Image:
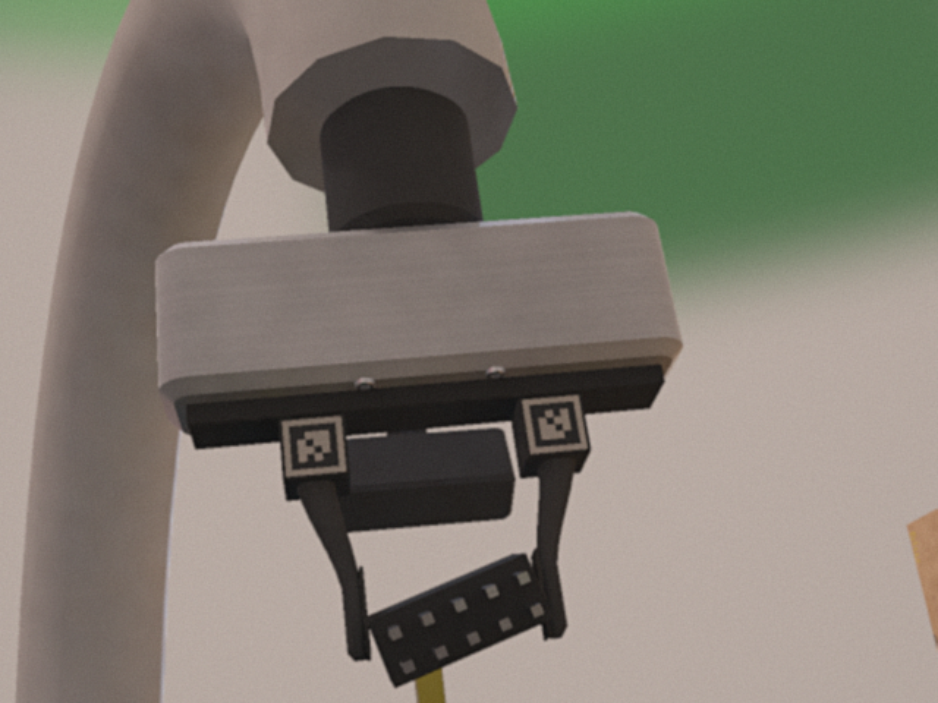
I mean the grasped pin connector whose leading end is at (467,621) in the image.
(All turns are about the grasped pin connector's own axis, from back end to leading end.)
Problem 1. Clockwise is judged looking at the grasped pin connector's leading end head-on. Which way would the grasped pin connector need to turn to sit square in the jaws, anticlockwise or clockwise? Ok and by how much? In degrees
17 degrees clockwise
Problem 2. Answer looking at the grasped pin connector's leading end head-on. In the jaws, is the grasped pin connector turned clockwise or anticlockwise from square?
Anticlockwise
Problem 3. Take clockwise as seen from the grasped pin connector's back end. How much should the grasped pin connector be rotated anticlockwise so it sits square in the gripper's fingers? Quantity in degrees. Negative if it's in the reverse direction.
17
